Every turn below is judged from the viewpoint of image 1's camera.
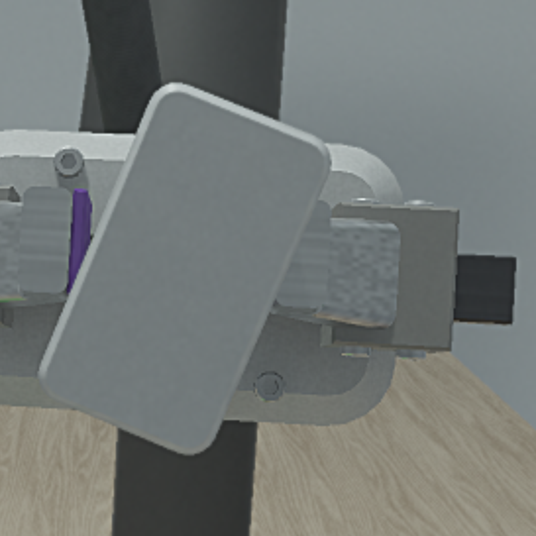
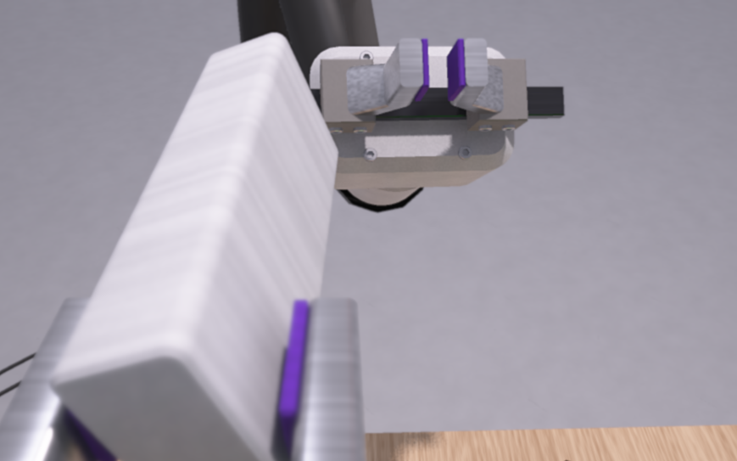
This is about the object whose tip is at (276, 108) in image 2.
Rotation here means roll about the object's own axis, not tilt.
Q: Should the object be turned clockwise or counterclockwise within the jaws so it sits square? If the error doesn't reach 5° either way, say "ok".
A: Counterclockwise
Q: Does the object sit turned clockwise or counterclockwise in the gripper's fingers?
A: Clockwise
